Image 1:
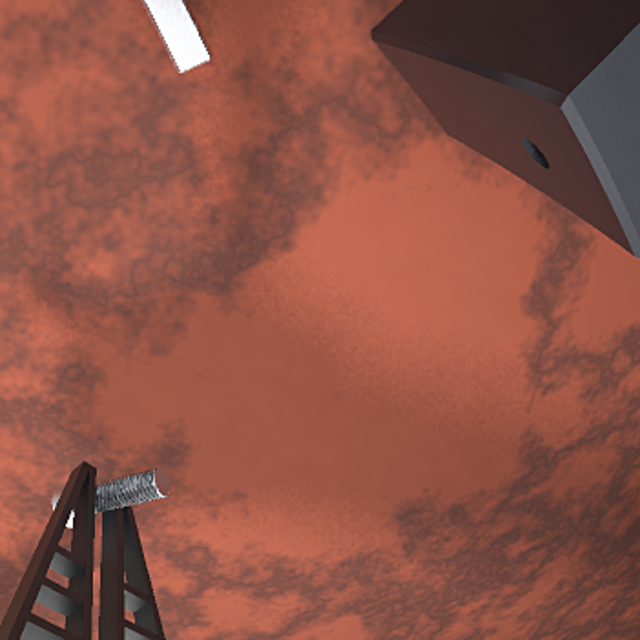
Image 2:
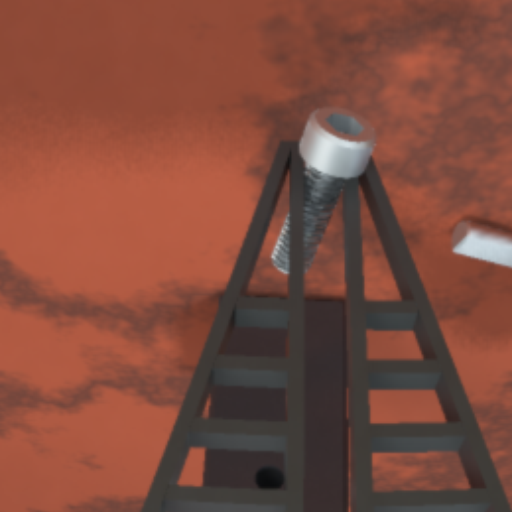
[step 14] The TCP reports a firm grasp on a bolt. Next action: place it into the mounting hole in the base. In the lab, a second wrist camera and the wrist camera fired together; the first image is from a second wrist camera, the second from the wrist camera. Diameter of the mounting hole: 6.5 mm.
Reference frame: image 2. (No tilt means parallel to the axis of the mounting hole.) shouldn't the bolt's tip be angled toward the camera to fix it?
no
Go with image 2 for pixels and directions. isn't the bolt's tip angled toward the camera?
yes
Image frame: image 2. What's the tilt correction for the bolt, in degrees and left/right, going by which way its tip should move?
13.0° right
